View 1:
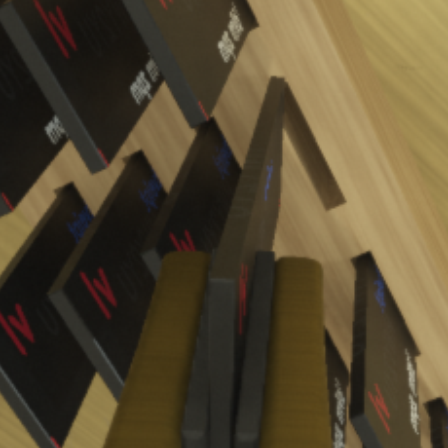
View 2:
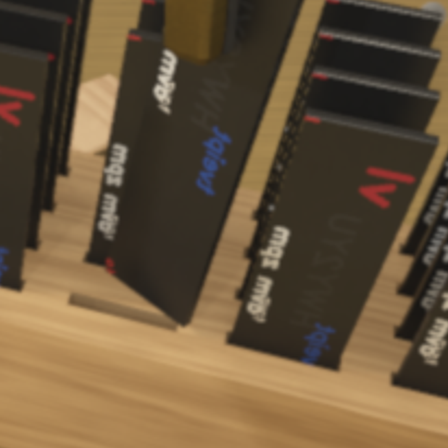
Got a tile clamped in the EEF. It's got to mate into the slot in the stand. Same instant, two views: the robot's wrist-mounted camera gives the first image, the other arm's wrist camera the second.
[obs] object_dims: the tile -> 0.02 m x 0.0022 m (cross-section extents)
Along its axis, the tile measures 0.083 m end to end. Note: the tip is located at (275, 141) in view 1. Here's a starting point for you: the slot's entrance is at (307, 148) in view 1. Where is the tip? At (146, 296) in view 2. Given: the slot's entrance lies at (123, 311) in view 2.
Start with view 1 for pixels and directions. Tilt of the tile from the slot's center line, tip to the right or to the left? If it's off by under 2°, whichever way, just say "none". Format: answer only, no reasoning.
none
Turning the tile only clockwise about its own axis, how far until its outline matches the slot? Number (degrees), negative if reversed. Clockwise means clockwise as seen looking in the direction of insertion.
-29
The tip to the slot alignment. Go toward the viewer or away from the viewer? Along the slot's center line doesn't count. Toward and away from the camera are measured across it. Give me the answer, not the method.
away
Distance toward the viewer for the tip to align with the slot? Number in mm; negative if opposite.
-0.6
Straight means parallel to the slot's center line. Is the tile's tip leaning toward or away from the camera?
It's leaning away from the camera.
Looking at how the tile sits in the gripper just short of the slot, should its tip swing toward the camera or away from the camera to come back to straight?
Its tip should swing 3° toward the camera.
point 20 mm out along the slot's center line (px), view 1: (299, 192)
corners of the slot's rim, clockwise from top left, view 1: (265, 91), (287, 81), (346, 202), (325, 211)
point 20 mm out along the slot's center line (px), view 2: (141, 230)
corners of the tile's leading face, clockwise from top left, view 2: (104, 270), (111, 265), (190, 323), (183, 329)
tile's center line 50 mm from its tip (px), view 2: (212, 74)
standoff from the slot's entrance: 2.0 mm
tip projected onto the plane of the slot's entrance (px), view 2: (144, 304)
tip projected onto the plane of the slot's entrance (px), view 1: (276, 137)
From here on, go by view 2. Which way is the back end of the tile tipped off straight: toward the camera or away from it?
The back end is tipped toward the camera.
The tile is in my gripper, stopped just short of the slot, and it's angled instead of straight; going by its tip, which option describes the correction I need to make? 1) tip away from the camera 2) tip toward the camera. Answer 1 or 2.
2
